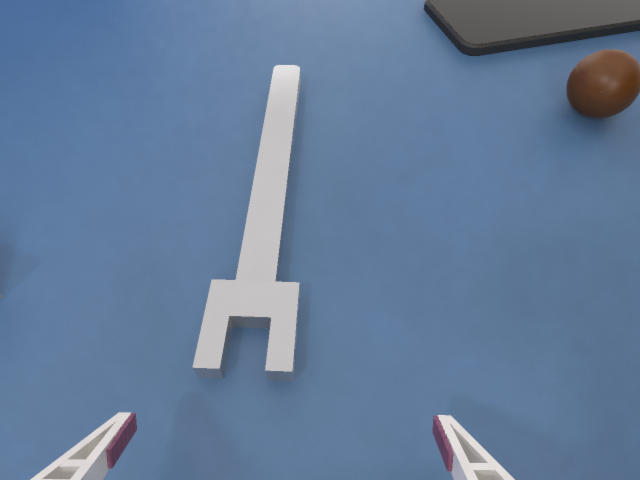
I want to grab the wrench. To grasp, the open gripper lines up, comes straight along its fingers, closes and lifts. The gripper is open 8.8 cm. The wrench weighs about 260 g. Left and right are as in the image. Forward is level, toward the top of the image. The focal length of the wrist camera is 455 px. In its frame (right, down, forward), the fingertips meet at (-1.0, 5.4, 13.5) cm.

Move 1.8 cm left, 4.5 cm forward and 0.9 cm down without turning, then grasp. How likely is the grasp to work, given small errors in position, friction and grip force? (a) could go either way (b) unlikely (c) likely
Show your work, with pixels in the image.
Open fingertips: (126, 303) and (362, 305)
Their height above the table: 1.4 cm
Way in: clear.
Between the pads: nothing. They close 0.3 cm to the side of it.
Answer: b
